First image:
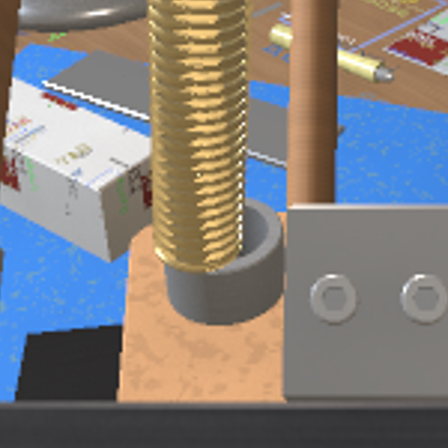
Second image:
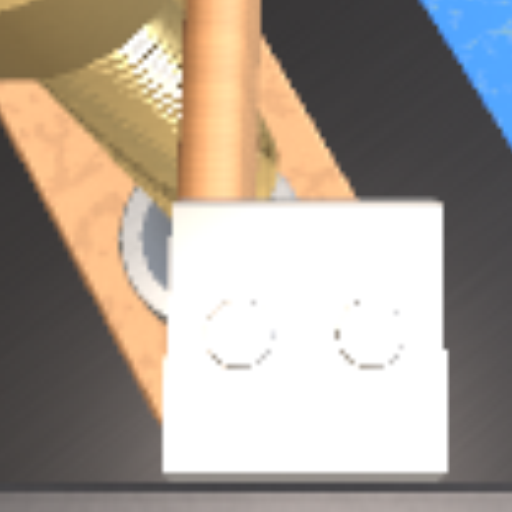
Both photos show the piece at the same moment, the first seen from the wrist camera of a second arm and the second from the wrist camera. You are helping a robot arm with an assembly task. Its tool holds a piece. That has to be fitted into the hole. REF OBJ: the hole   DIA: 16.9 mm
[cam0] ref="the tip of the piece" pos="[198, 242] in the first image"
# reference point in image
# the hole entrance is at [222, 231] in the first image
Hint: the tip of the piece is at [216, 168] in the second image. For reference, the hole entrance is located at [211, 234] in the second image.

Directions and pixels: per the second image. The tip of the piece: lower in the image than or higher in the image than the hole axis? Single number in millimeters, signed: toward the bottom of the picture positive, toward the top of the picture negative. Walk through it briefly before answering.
Tip at [216, 168], hole at [211, 234]
Gap along the axis ≈ 2.9 mm
Pushed straight in, it lands at [217, 173]
Its miss has a component of 61.3 px toward the top of the picture
Scale that way ≈ 8.28 px/mm
Offset = 61.3 / 8.28 = 7.4 mm
Final answer: -7.4

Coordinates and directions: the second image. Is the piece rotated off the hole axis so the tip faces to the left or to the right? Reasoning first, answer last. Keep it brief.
Tip at [216, 168]
50 mm back along its center line: [118, 36]
If it were straight, that would be at [187, 58]
The difference has a component of 70.5 px to the left
At about 11.21 px/mm, that's 70.5 / 11.21 = 6.3 mm
Its upper end leans asin(6.3 / 50) = 7° that way, so its tip points to the right
Final answer: right

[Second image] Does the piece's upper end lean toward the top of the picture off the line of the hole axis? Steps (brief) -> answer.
Tip at [216, 168]
50 mm back along its center line: [118, 36]
If it were straight, that would be at [187, 58]
The difference has a component of 22.6 px toward the top of the picture
At about 10.78 px/mm, that's 22.6 / 10.78 = 2.1 mm
Its upper end leans asin(2.1 / 50) = 2° that way, so its tip points toward the bottom of the picture
Final answer: yes

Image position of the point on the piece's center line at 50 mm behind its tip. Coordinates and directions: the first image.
[200, 3]

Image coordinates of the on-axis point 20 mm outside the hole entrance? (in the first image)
[213, 140]

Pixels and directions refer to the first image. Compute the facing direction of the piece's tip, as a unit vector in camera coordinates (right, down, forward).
[-0.09, 0.83, 0.55]

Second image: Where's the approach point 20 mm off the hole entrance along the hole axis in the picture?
[201, 205]

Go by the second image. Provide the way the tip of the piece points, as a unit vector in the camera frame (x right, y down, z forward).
[0.09, 0.37, 0.92]

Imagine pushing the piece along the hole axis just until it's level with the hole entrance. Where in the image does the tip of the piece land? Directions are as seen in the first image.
[199, 255]

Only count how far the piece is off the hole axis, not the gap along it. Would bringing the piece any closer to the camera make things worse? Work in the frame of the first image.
Yes

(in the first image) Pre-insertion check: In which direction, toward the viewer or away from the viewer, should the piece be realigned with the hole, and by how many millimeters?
Away from the viewer, 6.0 mm
